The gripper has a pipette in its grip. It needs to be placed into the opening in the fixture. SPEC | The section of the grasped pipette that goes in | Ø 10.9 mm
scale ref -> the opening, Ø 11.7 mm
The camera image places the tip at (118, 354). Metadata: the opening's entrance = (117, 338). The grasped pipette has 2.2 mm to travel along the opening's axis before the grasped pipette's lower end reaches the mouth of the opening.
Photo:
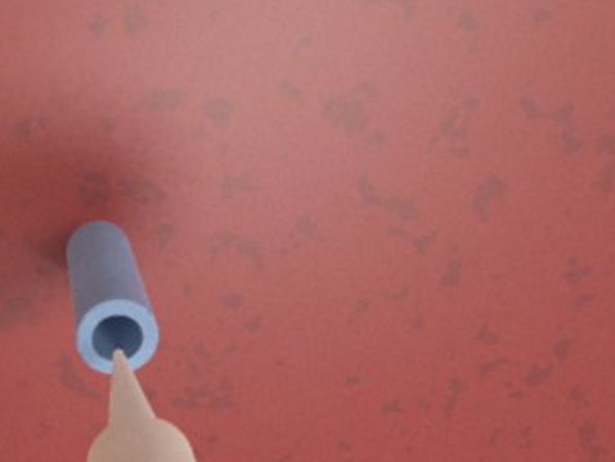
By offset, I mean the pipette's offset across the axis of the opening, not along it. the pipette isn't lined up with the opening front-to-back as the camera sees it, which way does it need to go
forward, toward the camera
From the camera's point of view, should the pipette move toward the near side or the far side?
Toward the near side.
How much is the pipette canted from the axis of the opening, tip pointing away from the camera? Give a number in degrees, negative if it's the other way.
8
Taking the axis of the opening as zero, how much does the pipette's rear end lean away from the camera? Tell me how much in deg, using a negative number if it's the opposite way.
-8
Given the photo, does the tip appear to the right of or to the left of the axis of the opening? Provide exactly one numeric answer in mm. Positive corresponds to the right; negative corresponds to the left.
-0.6
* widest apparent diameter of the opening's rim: 52 px
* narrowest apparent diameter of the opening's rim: 47 px
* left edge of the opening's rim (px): (92, 343)
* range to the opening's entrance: 18.0 cm
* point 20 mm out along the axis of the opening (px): (126, 380)
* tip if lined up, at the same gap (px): (118, 342)
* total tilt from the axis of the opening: 8 deg
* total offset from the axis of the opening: 2.8 mm
